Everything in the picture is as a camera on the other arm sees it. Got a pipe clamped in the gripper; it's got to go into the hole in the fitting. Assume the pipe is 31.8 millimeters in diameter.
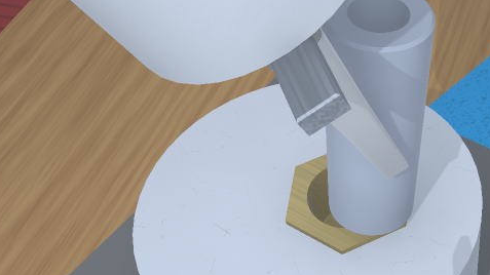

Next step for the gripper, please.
Swing the pipe's upper end 7 degrees left, pivoting on its tip. Shift the pipe 8 mm left and 8 mm away from the camera. Then push it straight in.
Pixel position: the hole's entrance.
(348, 193)
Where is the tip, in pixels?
(371, 201)
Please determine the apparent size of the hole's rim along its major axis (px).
84 px
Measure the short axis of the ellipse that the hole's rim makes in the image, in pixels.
66 px
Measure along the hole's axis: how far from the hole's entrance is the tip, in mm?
3 mm
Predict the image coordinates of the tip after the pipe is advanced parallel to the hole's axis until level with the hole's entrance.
(372, 205)
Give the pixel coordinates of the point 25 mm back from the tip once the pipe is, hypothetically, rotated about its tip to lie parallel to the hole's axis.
(364, 158)
